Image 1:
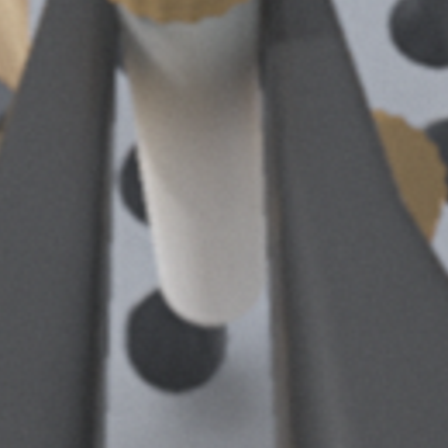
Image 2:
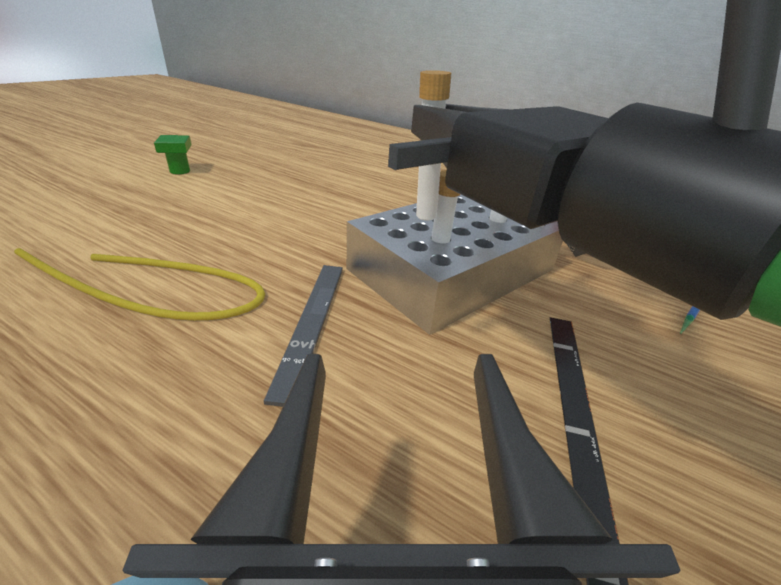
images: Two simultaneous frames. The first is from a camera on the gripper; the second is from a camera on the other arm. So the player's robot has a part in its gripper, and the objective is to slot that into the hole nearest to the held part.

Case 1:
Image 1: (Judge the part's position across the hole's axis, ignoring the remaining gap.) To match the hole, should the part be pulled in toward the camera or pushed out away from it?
Pulled in
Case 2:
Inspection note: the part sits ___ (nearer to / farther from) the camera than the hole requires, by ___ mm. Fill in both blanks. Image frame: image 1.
Farther from, 1 mm
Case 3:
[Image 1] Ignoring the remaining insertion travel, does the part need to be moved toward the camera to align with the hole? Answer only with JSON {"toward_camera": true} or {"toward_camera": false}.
{"toward_camera": true}
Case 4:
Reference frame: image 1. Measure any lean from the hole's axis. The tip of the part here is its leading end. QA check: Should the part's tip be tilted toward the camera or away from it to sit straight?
The tip should be tilted 2° away from the camera.
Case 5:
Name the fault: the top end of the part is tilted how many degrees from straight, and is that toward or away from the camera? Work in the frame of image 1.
2 degrees away from the camera
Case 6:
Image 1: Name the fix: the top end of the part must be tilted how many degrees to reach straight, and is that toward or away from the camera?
2 degrees toward the camera
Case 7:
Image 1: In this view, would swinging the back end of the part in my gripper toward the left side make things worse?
Yes
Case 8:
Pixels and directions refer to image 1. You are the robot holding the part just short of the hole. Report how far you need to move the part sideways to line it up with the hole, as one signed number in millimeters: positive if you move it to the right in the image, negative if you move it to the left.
-5 mm
